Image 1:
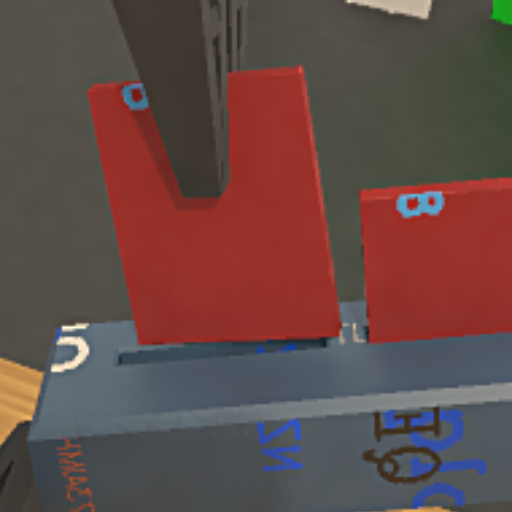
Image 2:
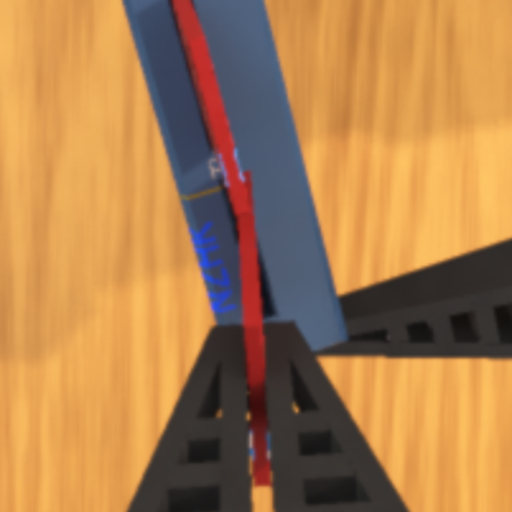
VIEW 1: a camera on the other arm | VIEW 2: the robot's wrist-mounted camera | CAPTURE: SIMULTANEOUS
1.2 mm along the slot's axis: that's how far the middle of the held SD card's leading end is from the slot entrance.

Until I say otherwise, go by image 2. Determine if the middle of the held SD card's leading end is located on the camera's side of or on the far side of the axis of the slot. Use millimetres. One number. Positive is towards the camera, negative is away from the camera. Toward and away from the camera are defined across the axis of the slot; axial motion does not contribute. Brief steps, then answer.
Image 2: leading end at [247, 242], slot at [249, 251]
Image 1: leading end at [239, 337], slot at [221, 347]
Let g be the gap along the axis, d the offset away from image 2's camera, and s the offset to the right in image 2
s ≈ 0.1 mm
In image 2 it looks -1.2 mm out along the axis: 0.53 g + 0.85 d = -1.2
In image 1 it looks 0.8 mm out along the axis: 0.77 g + 0.05 d - 0.63 s = 0.8
Solving: g = 1.3 mm, d = -2.2 mm
So: +2.2
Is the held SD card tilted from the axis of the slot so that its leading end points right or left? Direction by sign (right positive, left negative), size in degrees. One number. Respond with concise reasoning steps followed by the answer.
Leading end at [247, 242]
30 mm back along its center line: [257, 396]
If it were straight, that would be at [290, 374]
The difference has a component of 39.4 px left
At about 8.57 px/mm, that's 39.4 / 8.57 = 4.6 mm
Its rear end leans asin(4.6 / 30) = 9° that way, so its leading end points right
So: +9
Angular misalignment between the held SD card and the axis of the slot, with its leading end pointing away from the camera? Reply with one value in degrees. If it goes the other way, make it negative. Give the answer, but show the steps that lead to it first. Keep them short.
If it were straight, the held SD card would be seen about 32° from end-on
It's seen about 36° from end-on
Its rear end leans 36 - 32 = 4° away from the camera, so its leading end points towards the camera
So: -4
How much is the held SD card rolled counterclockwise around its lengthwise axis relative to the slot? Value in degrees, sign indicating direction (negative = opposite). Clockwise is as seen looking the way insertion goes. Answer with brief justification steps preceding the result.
Across its leading end, its midline runs from [240, 242] to [254, 241]
Matched to the slot, that would run from [240, 244] to [254, 240]
So it's rolled about 10° clockwise
So: -10
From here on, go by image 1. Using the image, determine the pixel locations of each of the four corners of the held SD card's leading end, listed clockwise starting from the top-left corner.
[144, 336], [342, 328], [340, 338], [139, 346]
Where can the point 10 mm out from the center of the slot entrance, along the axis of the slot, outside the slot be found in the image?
[212, 277]
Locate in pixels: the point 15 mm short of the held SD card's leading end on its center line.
[218, 220]
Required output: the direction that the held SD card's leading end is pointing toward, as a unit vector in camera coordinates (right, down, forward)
[0.14, 0.95, 0.27]
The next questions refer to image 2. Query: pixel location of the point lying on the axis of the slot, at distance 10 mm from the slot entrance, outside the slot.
[262, 289]
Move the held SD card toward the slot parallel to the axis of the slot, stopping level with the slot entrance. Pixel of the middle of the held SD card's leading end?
[245, 238]
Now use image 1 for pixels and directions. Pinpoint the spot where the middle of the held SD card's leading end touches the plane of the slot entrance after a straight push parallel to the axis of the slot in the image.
[240, 345]
